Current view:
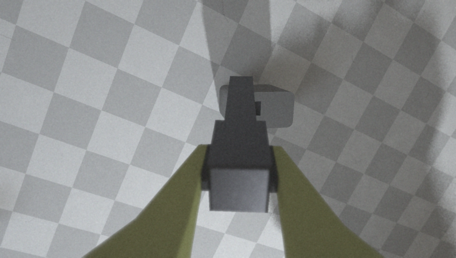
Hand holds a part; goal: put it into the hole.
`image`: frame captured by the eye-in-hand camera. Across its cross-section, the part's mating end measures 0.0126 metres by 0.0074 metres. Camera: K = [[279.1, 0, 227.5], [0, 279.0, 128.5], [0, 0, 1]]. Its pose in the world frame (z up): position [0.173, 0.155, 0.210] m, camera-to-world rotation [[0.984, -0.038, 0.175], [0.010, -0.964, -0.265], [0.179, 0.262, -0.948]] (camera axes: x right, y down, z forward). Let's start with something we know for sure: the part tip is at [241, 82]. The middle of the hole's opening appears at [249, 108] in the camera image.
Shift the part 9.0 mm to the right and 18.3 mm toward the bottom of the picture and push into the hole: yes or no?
No. Swing the part's back end 13° to the right and 14° toward the top of the picture, pivoting on its leading end. Then make that move, and guide it straight in.

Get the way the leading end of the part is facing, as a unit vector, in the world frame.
[0.22, 0.24, -0.95]

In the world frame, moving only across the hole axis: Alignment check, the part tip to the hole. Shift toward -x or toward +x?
+x

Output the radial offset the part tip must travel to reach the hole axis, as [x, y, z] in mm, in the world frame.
[9.1, -18.2, 0.0]

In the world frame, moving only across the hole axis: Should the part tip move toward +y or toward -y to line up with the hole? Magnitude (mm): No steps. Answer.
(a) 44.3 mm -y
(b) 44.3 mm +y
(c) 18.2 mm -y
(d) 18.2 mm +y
c

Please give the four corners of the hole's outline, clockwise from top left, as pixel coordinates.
[238, 101], [261, 101], [260, 115], [238, 116]

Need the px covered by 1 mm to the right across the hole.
1.5

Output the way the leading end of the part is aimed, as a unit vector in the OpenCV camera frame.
[0.05, -0.49, 0.87]

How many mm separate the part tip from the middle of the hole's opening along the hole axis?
13.4 mm

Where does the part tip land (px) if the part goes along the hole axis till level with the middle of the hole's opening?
[236, 79]

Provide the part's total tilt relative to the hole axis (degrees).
19
